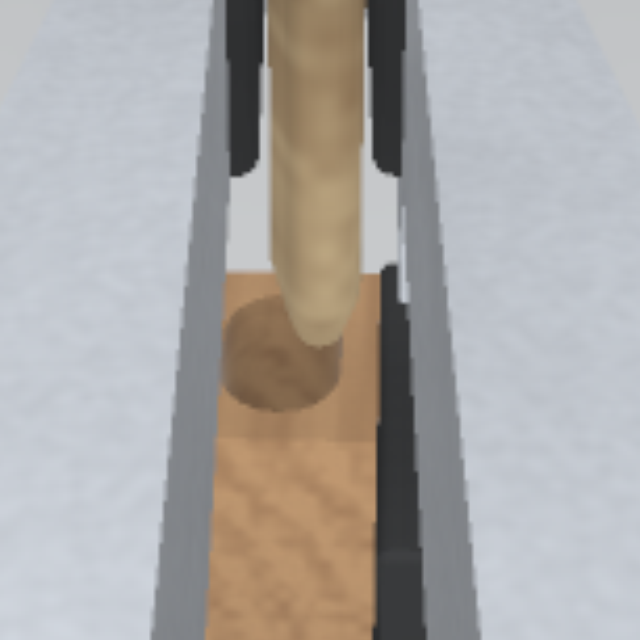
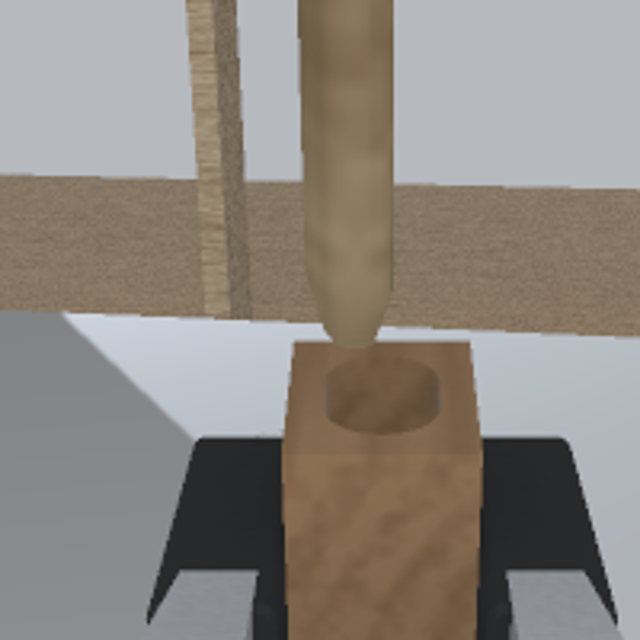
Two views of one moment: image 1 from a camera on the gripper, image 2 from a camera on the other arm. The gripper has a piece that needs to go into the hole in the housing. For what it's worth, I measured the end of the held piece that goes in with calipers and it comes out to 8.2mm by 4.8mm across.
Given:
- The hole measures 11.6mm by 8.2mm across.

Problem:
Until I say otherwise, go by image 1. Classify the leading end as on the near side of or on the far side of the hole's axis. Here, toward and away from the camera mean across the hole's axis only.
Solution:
Near side
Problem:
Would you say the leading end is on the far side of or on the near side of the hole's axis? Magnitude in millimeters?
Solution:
Near side, 1.7 mm
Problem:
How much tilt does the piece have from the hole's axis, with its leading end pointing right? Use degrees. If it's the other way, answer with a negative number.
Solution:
0
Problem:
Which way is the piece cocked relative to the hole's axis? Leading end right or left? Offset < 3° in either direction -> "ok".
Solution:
ok
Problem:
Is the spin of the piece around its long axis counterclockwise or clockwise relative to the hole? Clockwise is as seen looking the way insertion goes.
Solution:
Counterclockwise
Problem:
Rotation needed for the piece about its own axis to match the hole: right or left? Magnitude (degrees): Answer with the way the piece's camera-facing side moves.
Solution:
Left, 22°
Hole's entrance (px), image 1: (281, 351)
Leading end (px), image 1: (314, 321)
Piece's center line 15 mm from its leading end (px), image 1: (315, 132)
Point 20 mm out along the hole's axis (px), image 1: (280, 101)
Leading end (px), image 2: (349, 333)
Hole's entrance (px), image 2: (382, 393)
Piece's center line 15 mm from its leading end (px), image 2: (346, 124)
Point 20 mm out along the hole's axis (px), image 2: (382, 115)
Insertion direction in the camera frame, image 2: [0.00, 0.86, 0.51]
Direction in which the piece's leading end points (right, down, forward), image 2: [0.00, 0.86, 0.51]
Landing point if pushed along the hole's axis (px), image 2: (349, 382)
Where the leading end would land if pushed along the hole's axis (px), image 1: (314, 368)
